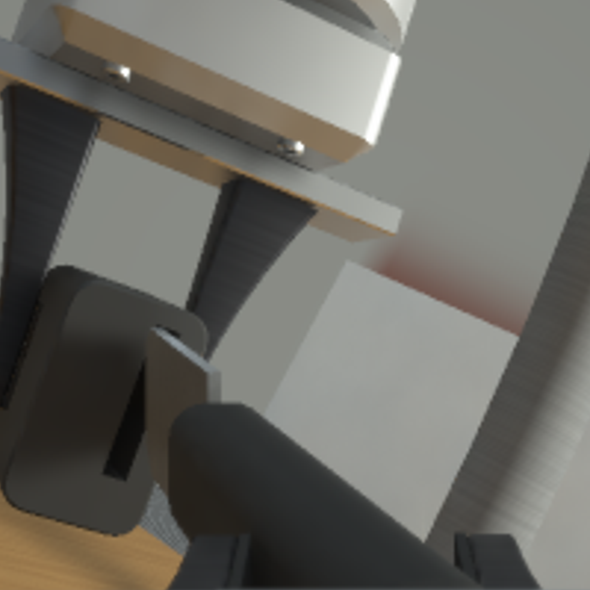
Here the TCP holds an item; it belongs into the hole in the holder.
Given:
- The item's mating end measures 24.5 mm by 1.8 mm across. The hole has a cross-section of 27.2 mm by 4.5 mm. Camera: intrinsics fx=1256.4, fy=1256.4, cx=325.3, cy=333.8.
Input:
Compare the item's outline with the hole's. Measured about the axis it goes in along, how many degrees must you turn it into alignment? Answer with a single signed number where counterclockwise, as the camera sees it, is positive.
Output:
-21 degrees

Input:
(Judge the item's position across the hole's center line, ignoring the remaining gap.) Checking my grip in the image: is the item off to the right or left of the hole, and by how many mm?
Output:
Right, 1.2 mm

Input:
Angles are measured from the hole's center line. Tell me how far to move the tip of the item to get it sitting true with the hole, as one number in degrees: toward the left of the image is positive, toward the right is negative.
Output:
4°

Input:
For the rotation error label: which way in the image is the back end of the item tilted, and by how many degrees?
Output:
Left, 4°

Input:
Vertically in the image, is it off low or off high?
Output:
High

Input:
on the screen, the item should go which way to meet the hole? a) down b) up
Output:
a

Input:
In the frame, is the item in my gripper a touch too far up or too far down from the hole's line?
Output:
up
